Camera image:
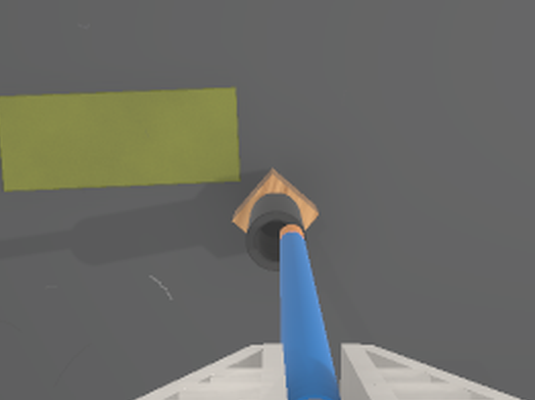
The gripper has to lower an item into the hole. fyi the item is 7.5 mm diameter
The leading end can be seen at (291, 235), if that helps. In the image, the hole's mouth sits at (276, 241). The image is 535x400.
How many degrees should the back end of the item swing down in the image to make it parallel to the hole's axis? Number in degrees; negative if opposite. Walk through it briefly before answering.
Leading end at (291, 235)
50 mm back along its center line: (295, 269)
If it were straight, that would be at (296, 275)
The difference has a component of 6.9 px up in the image
At about 4.0 px/mm, that's 6.9 / 4.0 = 1.7 mm
Its back end leans asin(1.7 / 50) = 2° that way, so its leading end points down in the image
Final answer: 2
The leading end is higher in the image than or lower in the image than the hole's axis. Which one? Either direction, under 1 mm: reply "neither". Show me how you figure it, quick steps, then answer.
Leading end at (291, 235), hole at (276, 241)
Gap along the axis ≈ 6.7 mm
Pushed straight in, it lands at (290, 231)
Its miss has a component of 9.7 px up in the image
Scale that way ≈ 3.02 px/mm
Offset = 9.7 / 3.02 = 3.2 mm
Final answer: higher
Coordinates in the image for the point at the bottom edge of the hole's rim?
(276, 261)
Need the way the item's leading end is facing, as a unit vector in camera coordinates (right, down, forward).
[-0.04, -0.09, 1.00]
